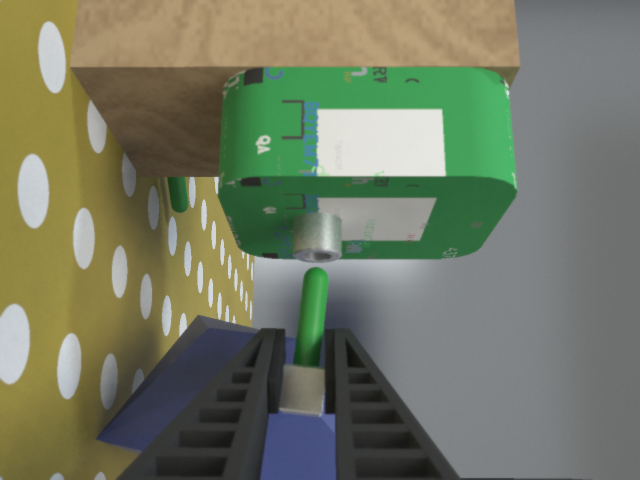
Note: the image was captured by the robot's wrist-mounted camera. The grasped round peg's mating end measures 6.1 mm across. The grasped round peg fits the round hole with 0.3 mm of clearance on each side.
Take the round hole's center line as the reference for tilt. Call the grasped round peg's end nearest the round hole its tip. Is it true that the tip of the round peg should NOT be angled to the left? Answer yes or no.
no
